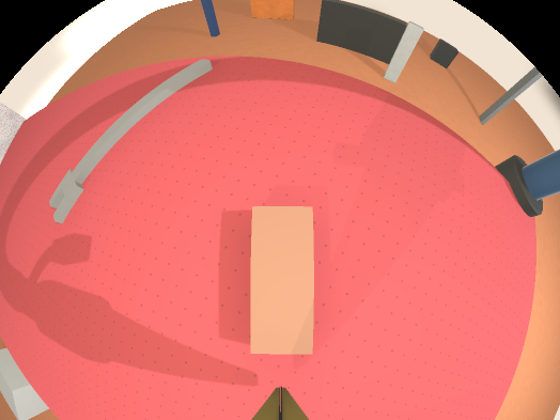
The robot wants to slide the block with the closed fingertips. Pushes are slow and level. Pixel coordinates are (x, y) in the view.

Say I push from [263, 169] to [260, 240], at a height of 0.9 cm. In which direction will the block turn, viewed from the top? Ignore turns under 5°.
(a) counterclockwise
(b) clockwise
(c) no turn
a
